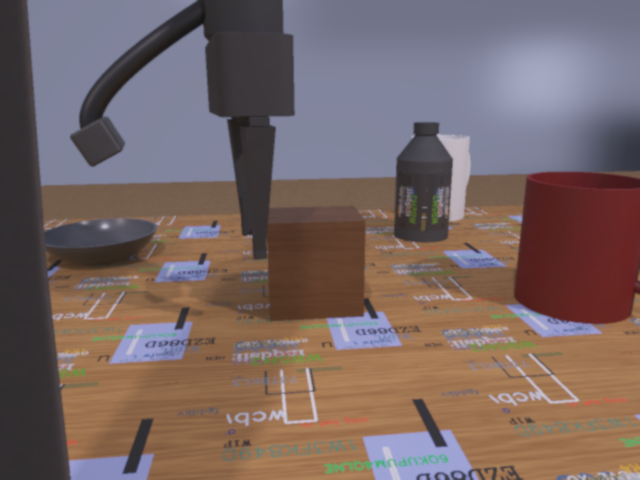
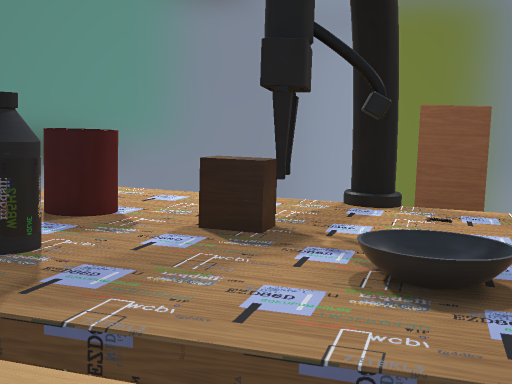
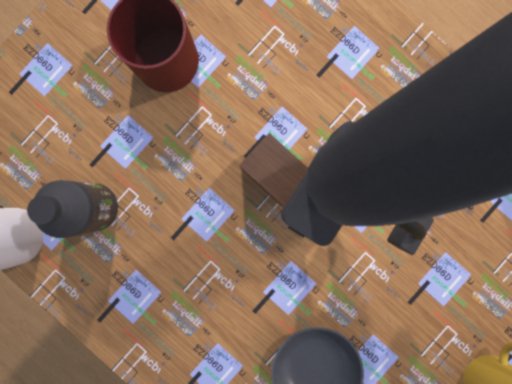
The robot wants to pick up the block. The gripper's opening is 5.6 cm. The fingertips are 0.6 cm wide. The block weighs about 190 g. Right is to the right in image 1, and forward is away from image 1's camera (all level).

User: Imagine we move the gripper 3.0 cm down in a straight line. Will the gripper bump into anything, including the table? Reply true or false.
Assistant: false
